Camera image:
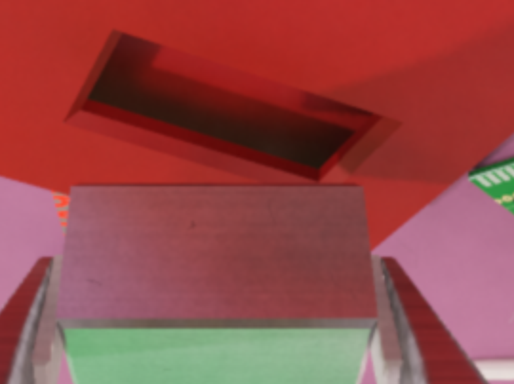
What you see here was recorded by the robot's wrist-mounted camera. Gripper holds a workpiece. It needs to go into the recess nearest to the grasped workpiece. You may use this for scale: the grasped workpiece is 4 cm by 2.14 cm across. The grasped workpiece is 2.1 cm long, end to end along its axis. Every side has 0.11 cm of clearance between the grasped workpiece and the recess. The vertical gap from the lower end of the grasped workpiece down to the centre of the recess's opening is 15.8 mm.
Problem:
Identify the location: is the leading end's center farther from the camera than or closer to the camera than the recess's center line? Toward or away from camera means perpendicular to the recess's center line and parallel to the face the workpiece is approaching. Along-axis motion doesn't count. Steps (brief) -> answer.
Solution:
Leading end at (217, 218), recess at (227, 122)
Gap along the axis ≈ 15.8 mm
Pushed straight in, it lands at (227, 126)
Its miss has a component of 4.0 px farther from the camera
Scale that way ≈ 3.54 px/mm
Offset = 4.0 / 3.54 = 1.1 mm
Final answer: farther

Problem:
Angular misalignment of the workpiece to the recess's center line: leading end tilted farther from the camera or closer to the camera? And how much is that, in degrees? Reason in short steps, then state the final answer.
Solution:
If it were straight, the workpiece would be seen about 62° from end-on
It's seen about 61° from end-on
Its back end leans 62 - 61 = 1° closer to the camera, so its leading end points farther from the camera
Final answer: farther, 1°

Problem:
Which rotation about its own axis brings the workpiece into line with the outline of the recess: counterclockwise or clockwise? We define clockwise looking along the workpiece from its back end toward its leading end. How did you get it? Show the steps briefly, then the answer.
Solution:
Across its leading end, its midline runs from (85, 218) to (348, 218)
Matched to the recess, that would run from (90, 193) to (335, 241)
So it's rolled about 21° counterclockwise
Final answer: clockwise

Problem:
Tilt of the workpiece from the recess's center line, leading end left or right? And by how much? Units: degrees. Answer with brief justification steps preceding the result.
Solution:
Leading end at (217, 218)
20 mm back along its center line: (217, 356)
If it were straight, that would be at (201, 356)
The difference has a component of 15.8 px right
At about 7.61 px/mm, that's 15.8 / 7.61 = 2.1 mm
Its back end leans asin(2.1 / 20) = 6° that way, so its leading end points left
Final answer: left, 6°

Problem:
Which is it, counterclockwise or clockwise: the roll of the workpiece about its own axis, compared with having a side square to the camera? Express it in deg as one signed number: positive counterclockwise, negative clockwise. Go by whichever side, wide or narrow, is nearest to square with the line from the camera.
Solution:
0
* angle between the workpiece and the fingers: 24°
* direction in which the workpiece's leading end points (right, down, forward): [0.00, -0.72, 0.69]
